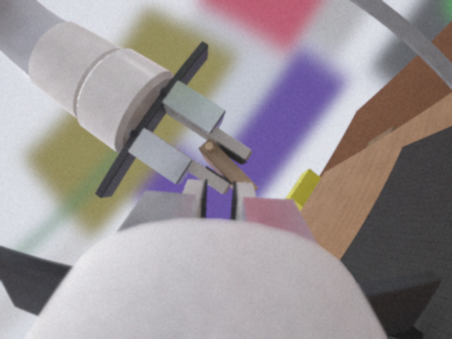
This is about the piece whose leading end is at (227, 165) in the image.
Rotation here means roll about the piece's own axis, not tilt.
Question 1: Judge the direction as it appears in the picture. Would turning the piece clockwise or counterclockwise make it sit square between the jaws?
Counterclockwise
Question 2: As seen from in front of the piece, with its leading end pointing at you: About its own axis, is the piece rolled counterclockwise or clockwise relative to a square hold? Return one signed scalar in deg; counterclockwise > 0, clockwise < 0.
-14
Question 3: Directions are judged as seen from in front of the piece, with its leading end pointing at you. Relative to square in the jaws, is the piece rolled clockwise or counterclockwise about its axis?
Clockwise
